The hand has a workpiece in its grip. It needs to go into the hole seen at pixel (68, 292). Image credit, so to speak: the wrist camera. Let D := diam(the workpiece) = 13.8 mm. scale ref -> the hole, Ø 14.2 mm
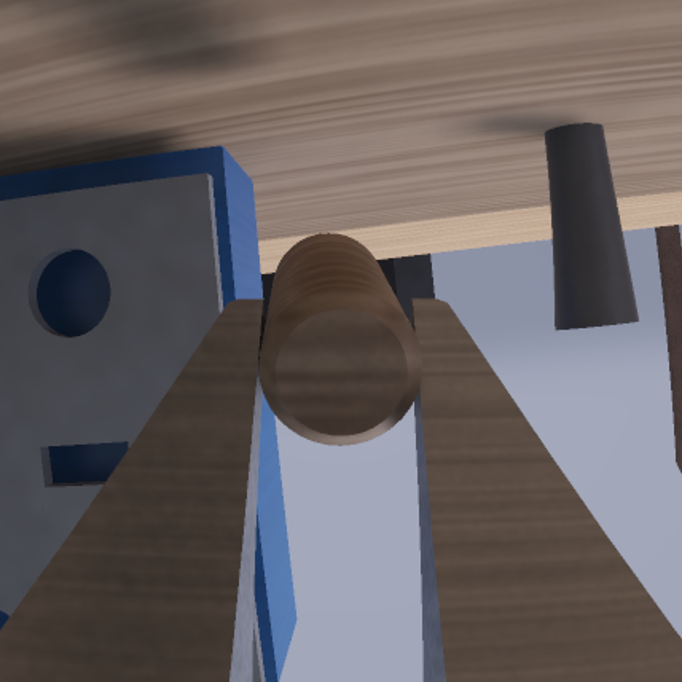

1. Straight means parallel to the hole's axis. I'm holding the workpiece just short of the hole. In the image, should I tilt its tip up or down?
Down
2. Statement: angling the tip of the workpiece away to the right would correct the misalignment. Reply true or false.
true
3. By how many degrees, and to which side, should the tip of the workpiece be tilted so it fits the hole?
5° to the right
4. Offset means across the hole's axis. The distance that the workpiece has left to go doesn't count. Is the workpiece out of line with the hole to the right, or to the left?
right
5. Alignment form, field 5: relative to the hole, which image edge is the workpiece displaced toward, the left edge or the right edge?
Right edge
